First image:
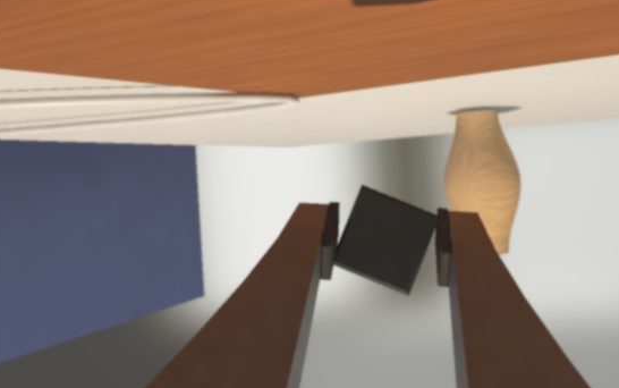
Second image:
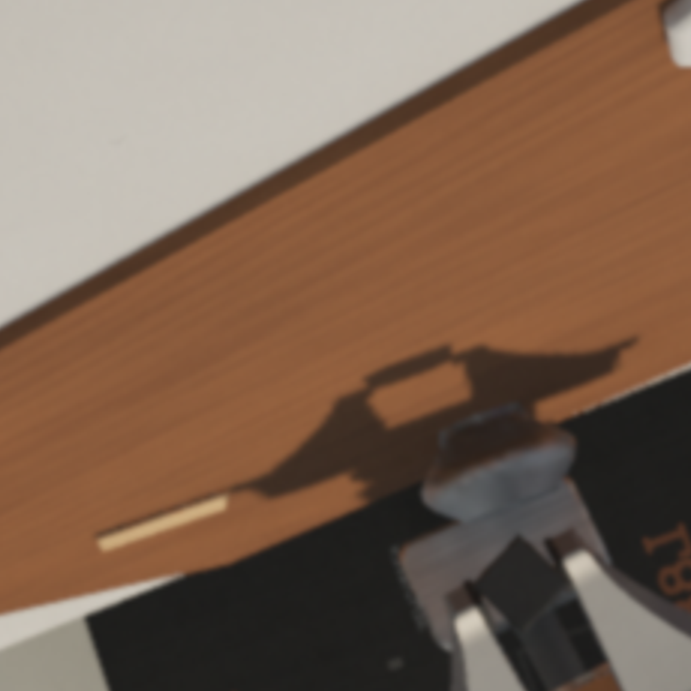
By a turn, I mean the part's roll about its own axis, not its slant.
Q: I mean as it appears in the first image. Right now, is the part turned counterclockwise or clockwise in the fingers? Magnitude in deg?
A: Clockwise, 19°
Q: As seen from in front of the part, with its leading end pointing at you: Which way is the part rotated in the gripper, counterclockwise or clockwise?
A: Counterclockwise
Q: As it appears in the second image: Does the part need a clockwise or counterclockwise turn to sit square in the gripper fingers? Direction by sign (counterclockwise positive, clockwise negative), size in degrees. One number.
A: -19
